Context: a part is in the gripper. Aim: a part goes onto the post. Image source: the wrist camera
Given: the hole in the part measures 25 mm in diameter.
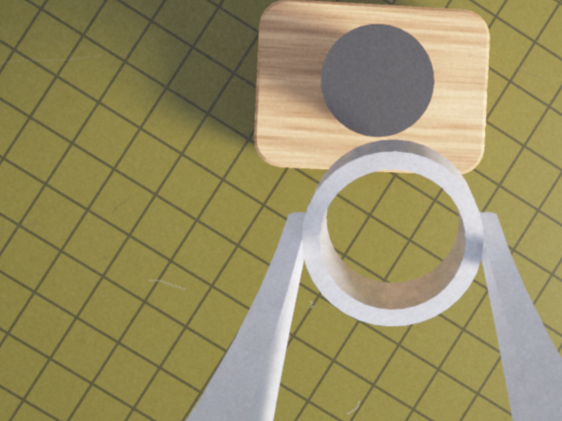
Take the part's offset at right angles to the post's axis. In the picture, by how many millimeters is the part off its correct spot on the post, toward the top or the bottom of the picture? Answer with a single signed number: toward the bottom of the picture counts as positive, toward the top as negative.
+26.8 mm
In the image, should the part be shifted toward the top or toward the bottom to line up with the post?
Toward the top
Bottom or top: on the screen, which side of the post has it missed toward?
bottom
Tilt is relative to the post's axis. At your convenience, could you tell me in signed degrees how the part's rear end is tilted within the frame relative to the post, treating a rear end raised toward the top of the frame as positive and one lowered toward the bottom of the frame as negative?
-8.7°
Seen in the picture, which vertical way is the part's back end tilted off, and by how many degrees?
Down, 8.7°
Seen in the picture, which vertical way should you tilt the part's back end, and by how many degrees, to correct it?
Up, 8.7°
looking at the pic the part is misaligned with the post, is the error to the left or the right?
to the right
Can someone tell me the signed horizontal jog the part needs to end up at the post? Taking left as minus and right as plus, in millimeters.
-2.4 mm
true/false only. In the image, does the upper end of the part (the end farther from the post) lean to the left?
true
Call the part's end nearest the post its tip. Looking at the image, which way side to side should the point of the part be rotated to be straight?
Left
